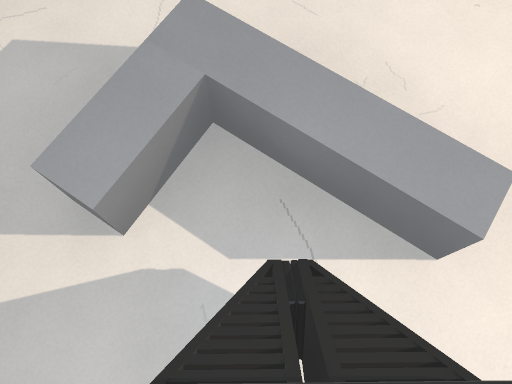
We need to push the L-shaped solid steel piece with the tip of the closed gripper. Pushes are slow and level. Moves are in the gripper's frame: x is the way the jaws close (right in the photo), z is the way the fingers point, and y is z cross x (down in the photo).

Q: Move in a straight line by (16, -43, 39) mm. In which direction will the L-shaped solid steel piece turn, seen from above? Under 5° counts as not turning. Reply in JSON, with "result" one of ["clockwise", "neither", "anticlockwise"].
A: {"result": "anticlockwise"}
